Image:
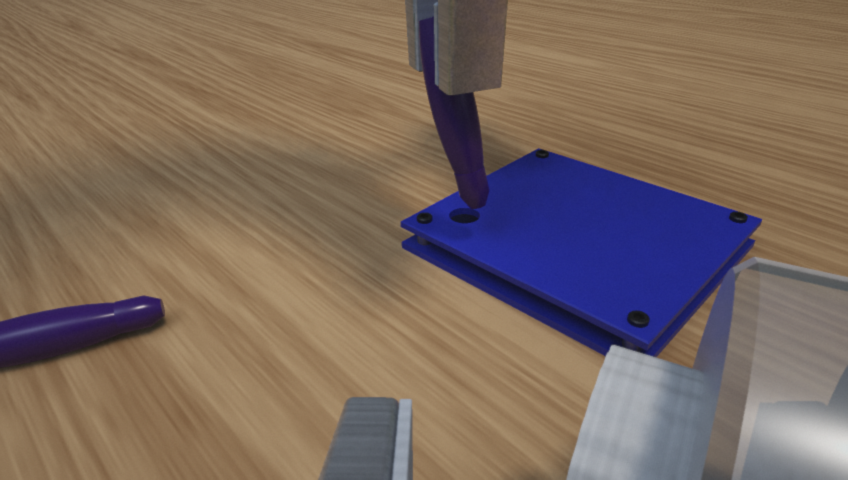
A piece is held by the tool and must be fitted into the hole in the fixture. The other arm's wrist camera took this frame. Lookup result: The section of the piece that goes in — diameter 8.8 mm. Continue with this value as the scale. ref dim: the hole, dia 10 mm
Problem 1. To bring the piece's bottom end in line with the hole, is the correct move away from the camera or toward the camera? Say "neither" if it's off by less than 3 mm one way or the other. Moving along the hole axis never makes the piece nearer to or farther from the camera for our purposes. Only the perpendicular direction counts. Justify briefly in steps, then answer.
Tip at [477, 205], hole at [464, 215]
Gap along the axis ≈ 11.8 mm
Pushed straight in, it lands at [476, 240]
Its miss has a component of 24.5 px toward the camera
Scale that way ≈ 1.68 px/mm
Offset = 24.5 / 1.68 = 14.6 mm
Final answer: Away
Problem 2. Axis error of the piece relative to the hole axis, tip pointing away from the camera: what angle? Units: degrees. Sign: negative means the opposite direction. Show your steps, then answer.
If it were straight, the piece would be seen about 61° from end-on
It's seen about 71° from end-on
Its top leans 71 - 61 = 10° away from the camera, so its tip points toward the camera
Final answer: -10
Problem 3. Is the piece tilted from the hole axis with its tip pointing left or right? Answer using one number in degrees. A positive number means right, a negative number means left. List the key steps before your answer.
Tip at [477, 205]
50 mm back along its center line: [434, 27]
If it were straight, that would be at [482, 25]
The difference has a component of 49.4 px left
At about 4.01 px/mm, that's 49.4 / 4.01 = 12.3 mm
Its top leans asin(12.3 / 50) = 14° that way, so its tip points right
Final answer: 14
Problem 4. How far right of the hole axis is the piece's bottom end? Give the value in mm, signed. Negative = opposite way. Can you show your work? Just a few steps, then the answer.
Tip at [477, 205], hole at [464, 215]
Gap along the axis ≈ 11.8 mm
Pushed straight in, it lands at [476, 240]
Its miss has a component of 12.9 px right
Scale that way ≈ 3.23 px/mm
Offset = 12.9 / 3.23 = 4.0 mm
Final answer: 4.0
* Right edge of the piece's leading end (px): [485, 203]
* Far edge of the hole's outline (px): [464, 207]
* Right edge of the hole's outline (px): [480, 215]
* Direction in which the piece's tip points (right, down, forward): [0.26, 0.90, 0.36]
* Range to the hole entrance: 18.5 cm
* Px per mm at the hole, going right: 3.1
